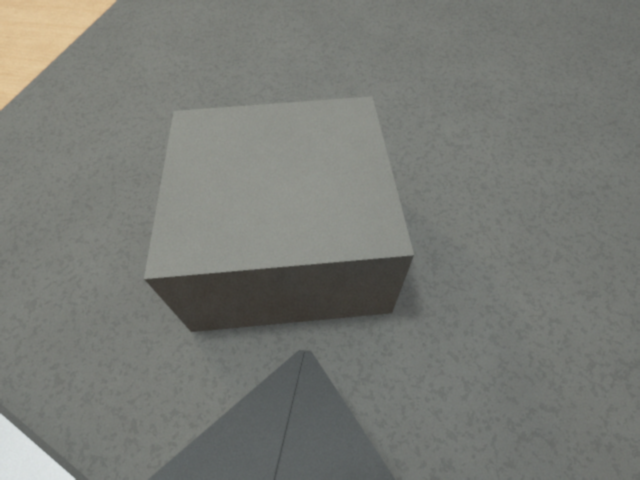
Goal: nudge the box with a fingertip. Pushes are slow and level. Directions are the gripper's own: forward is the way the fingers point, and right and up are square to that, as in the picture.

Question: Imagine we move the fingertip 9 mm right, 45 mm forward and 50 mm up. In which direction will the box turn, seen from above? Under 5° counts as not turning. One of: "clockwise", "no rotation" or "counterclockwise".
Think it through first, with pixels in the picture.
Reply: The push goes from [304, 354] to [329, 222].
In the picture, it goes mostly up.
The center of mass is at [283, 212]. Projected to the push's height, it's at [279, 187].
The push's line passes right of the center of mass.
Pushing up, right of the center of mass, turns it counterclockwise.
Answer: counterclockwise
